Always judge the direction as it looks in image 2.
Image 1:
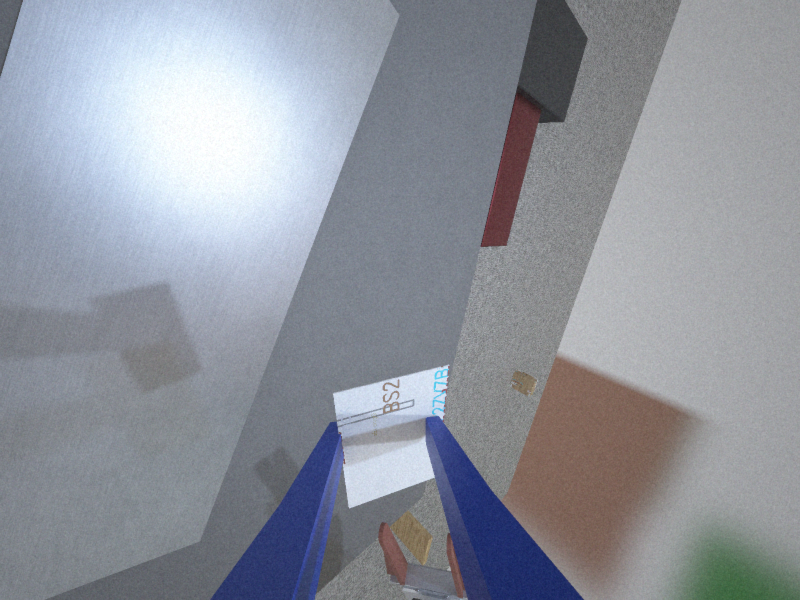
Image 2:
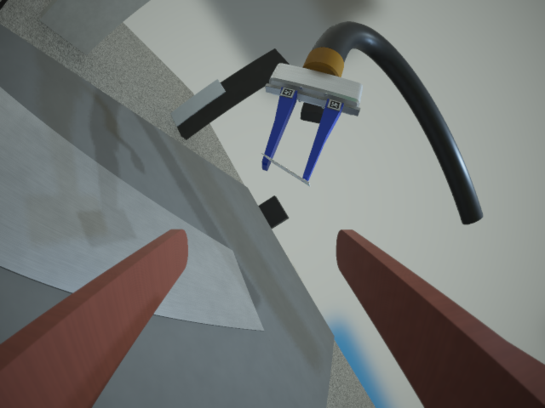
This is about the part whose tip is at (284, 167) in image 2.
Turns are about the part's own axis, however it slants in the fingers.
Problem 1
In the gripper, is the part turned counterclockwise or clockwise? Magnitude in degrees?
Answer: Clockwise, 15.8 degrees
